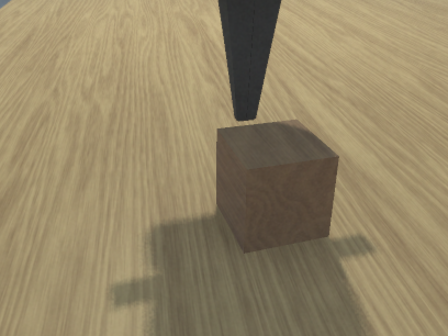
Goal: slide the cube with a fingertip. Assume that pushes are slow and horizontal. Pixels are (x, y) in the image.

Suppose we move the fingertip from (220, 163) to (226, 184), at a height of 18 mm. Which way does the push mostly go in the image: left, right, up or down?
down

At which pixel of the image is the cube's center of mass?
(272, 182)

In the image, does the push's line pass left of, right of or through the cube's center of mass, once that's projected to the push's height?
Left of it

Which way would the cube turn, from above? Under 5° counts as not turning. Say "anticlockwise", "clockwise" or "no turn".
anticlockwise
